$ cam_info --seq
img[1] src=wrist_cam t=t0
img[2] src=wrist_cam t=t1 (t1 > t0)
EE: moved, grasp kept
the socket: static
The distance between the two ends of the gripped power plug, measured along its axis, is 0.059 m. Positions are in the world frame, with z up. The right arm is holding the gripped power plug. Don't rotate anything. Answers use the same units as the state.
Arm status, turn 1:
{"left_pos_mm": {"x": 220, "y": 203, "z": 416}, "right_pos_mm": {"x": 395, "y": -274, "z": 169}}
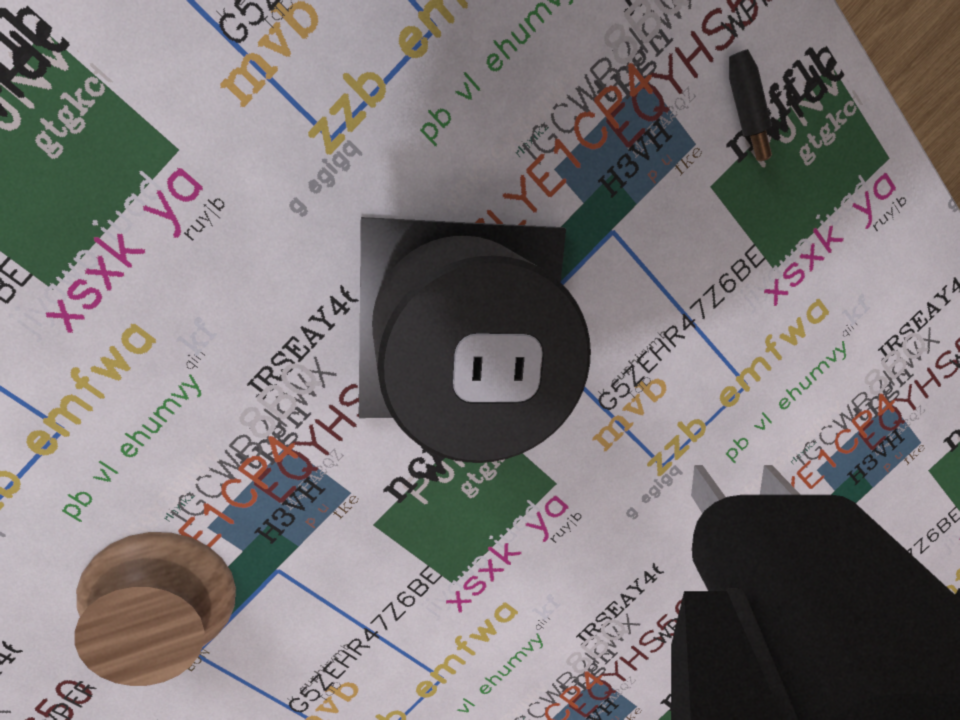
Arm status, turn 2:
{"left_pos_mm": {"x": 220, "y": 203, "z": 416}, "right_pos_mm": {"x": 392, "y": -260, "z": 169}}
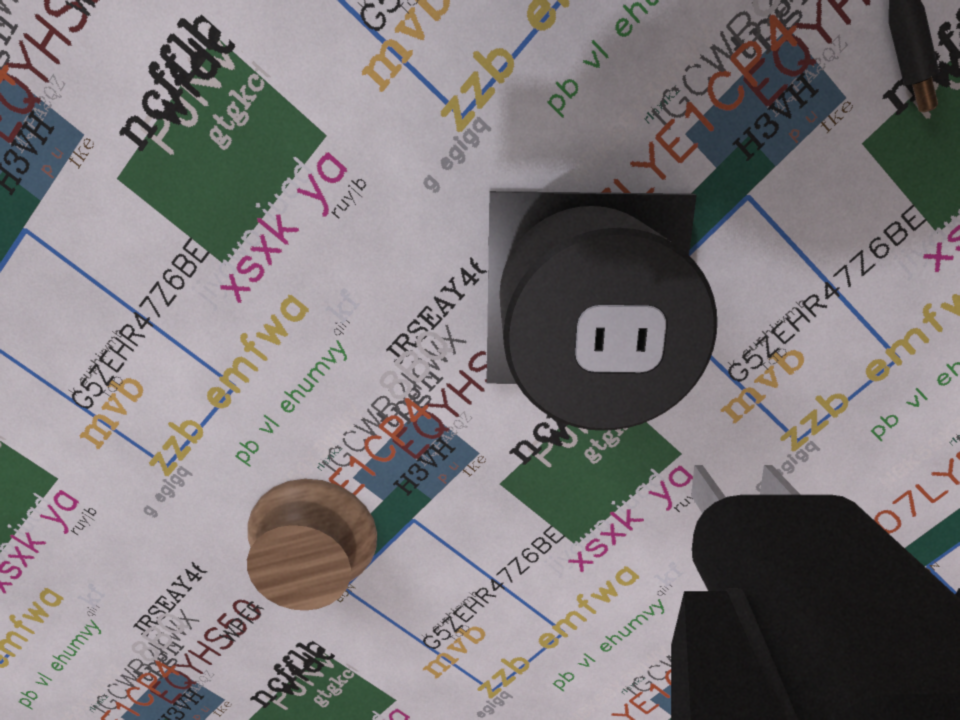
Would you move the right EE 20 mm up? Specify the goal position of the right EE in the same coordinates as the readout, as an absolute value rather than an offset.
{"x": 392, "y": -260, "z": 189}
